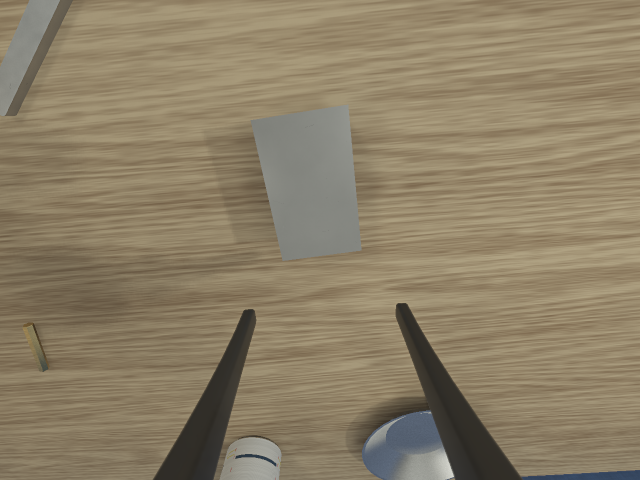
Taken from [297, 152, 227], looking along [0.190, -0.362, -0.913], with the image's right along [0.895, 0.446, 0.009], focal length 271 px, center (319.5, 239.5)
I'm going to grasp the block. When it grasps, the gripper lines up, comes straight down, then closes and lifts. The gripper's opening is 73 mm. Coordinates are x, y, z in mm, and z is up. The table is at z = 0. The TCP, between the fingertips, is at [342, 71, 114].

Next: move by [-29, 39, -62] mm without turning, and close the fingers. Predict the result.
It's held firmly, and lifts cleanly.

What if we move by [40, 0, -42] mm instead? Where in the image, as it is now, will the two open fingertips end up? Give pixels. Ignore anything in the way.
[322, 295] and [428, 291]

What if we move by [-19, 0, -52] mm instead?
[244, 255] and [351, 250]

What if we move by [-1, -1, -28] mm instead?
[263, 285] and [381, 280]

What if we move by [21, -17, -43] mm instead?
[287, 303] and [391, 299]
